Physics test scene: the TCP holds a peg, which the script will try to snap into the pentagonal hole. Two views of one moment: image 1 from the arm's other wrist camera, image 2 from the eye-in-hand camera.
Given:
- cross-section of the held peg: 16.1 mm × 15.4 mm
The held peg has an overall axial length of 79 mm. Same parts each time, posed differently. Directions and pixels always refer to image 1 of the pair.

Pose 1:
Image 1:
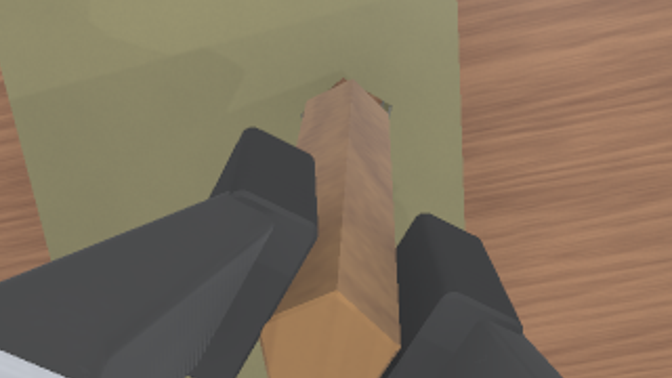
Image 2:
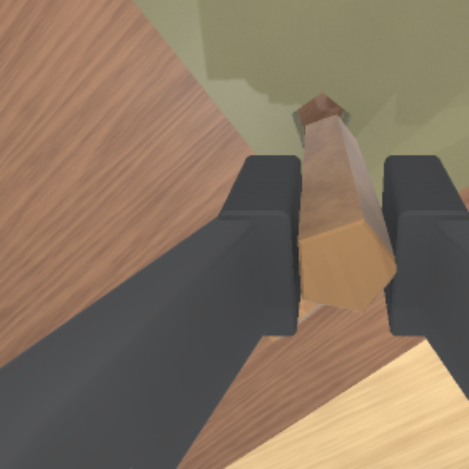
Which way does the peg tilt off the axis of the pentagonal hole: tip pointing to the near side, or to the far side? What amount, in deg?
2° to the near side
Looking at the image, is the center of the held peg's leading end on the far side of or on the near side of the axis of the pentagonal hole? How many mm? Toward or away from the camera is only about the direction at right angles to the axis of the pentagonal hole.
4 mm to the near side
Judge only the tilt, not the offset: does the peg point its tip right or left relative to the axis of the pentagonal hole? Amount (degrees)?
1° right
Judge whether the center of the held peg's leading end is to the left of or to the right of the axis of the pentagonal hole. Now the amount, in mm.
0 mm
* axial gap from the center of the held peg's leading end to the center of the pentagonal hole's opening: 8 mm

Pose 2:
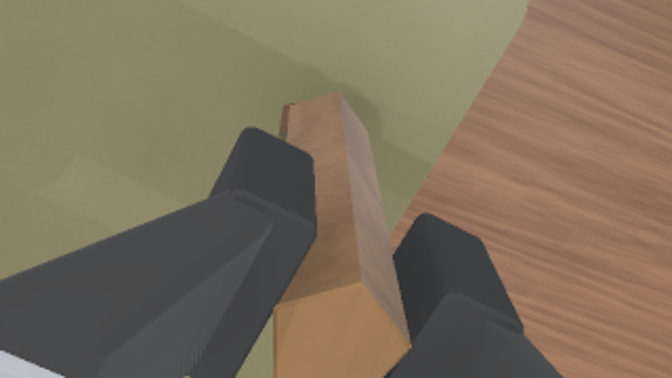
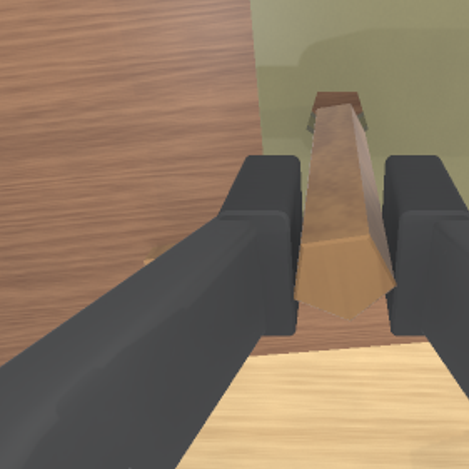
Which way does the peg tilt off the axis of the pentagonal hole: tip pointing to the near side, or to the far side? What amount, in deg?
0°
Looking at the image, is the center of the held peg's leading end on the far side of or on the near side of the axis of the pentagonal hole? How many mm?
2 mm to the near side
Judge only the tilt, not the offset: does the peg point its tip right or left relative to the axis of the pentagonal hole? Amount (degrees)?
1° right
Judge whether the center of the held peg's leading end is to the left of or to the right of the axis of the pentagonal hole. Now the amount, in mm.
1 mm right
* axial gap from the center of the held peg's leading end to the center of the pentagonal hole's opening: 1 mm

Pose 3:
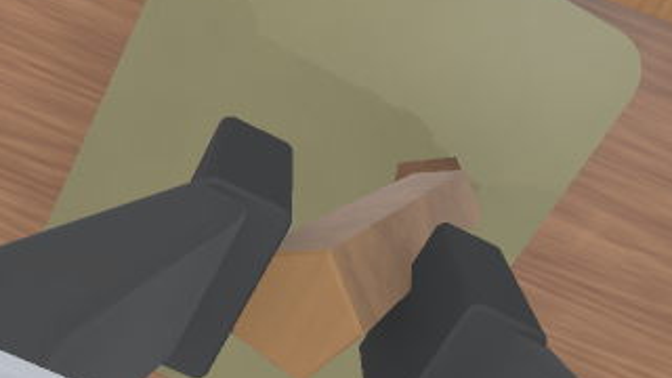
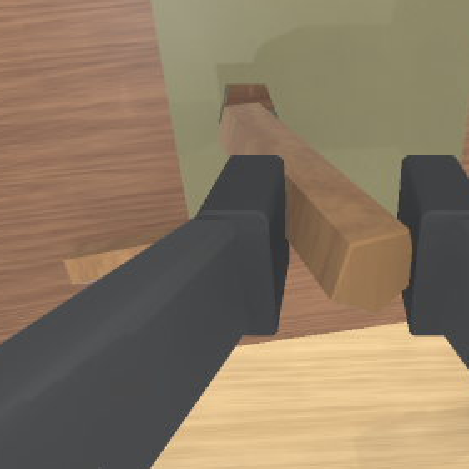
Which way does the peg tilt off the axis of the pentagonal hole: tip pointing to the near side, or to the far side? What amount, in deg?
14° to the far side
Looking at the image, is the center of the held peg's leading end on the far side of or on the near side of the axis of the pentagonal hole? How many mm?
1 mm to the near side
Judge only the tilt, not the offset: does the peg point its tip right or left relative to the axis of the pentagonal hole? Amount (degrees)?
14° right
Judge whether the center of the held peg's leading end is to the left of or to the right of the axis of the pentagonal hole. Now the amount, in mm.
2 mm right
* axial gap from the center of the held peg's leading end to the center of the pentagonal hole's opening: 10 mm
